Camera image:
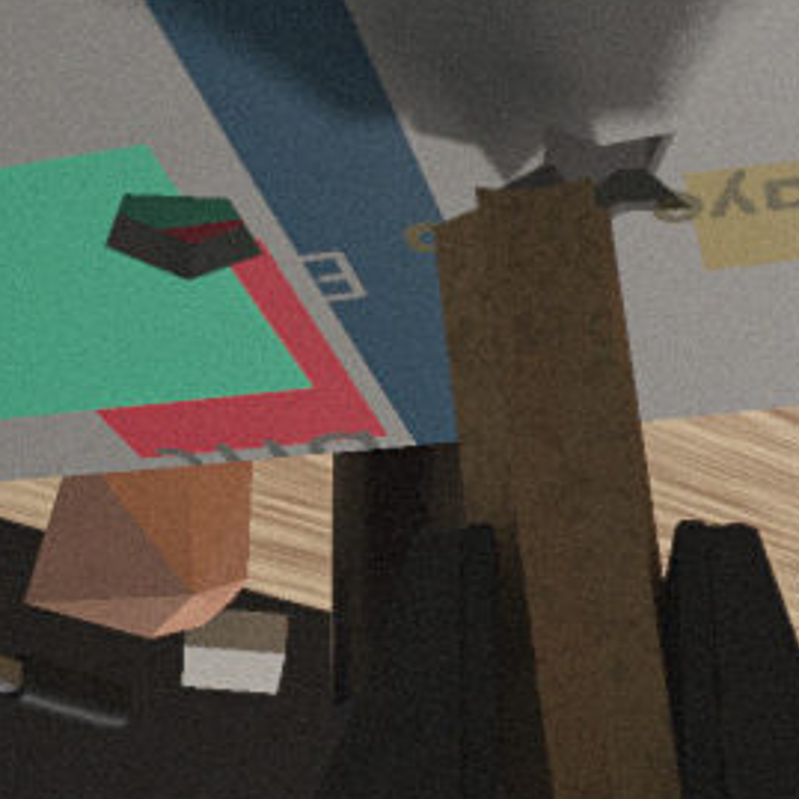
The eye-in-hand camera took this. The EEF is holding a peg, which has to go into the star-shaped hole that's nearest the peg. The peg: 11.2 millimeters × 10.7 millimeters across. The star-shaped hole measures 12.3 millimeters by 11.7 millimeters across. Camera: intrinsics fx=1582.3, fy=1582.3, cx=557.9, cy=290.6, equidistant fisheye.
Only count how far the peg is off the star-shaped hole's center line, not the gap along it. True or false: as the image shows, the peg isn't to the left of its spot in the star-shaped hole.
False
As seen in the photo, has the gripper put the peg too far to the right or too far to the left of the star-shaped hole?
It has put it too far to the left.
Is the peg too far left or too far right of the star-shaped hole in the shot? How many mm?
Left, 4 mm
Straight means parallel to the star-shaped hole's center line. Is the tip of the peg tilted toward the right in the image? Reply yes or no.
no
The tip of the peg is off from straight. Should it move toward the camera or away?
away
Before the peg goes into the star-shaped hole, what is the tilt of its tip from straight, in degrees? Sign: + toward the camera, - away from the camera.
+16°
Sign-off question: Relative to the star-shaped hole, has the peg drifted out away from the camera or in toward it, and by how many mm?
In toward the camera, 4 mm
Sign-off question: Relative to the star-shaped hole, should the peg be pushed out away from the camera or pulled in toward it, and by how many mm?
Out away from the camera, 4 mm
